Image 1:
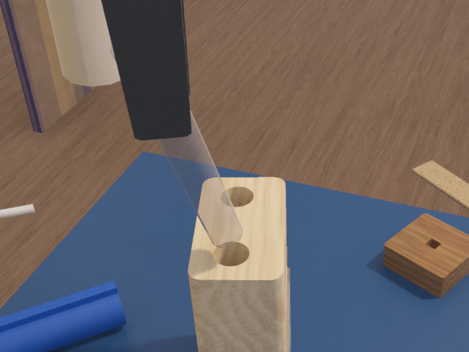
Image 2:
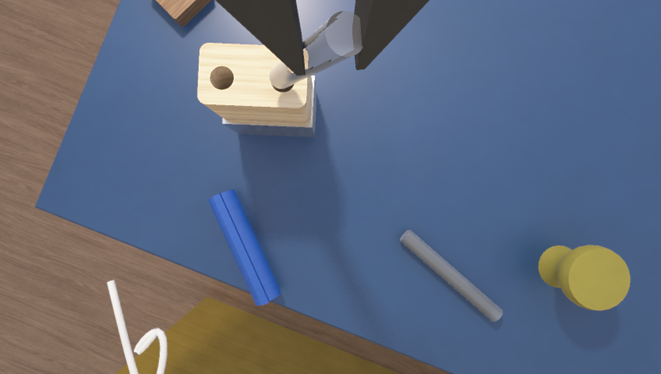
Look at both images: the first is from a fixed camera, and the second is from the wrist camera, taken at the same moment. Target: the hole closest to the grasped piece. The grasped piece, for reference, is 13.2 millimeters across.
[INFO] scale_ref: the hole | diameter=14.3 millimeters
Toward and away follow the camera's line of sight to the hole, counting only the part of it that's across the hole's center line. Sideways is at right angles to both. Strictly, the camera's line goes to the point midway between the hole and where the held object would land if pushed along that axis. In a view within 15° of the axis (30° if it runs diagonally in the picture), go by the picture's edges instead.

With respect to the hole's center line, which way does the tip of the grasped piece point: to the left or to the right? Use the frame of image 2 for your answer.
Left

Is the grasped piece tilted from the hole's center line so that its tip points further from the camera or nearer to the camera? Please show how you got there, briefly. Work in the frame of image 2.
Tip at (280, 77)
50 mm back along its center line: (302, 62)
If it were straight, that would be at (265, 40)
The difference has a component of 31.8 px nearer to the camera
At about 2.28 px/mm, that's 31.8 / 2.28 = 13.9 mm
Its rear end leans asin(13.9 / 50) = 16° that way, so its tip points further from the camera
Final answer: Further
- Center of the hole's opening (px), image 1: (231, 253)
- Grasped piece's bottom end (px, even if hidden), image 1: (226, 234)
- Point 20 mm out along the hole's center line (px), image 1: (228, 214)
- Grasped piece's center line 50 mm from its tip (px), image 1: (189, 158)
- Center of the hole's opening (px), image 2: (282, 80)
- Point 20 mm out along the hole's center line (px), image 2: (278, 69)
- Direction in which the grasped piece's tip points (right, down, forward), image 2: [-0.32, -0.15, 0.94]
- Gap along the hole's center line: 10.2 mm
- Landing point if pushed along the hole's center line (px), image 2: (282, 82)
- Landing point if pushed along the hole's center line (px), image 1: (228, 253)

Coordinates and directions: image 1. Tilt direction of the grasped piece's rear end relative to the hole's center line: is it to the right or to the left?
Left

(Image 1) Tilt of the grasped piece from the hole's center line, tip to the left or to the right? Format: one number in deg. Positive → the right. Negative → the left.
11
